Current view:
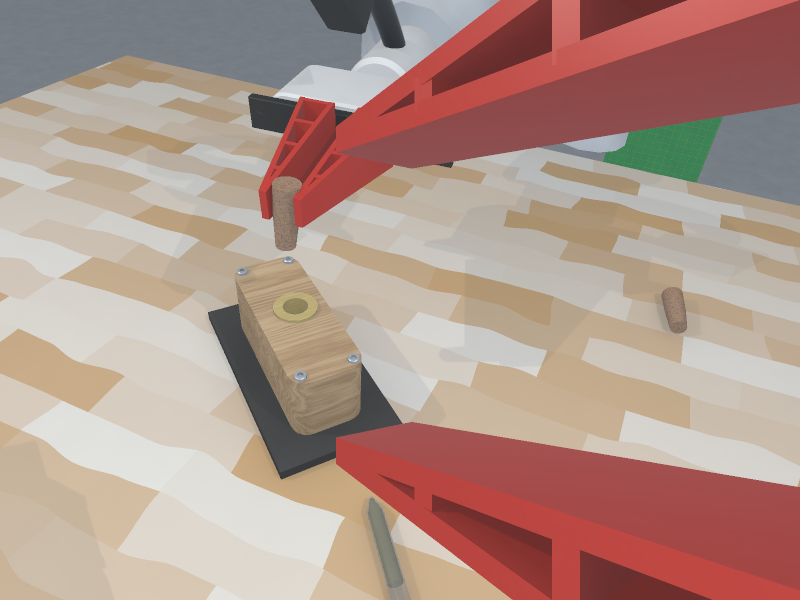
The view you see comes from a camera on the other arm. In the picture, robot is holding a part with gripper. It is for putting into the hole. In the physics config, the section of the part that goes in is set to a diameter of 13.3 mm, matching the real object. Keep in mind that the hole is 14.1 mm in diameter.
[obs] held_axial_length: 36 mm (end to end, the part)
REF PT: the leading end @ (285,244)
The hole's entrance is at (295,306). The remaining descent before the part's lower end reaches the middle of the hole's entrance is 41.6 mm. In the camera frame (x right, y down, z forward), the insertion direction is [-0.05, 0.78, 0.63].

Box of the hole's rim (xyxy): [282, 298, 308, 314]
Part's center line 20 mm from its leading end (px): (286,212)
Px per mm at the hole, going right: 1.8
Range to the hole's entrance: 34.6 cm
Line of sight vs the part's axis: 53.3 deg
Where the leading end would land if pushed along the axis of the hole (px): (290,306)

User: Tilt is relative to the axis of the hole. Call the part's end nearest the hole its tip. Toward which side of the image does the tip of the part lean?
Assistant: Left

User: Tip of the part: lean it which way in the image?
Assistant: Right

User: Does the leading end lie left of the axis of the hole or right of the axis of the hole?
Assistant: Left

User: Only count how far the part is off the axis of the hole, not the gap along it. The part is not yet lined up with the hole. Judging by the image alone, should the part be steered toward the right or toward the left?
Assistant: Toward the right
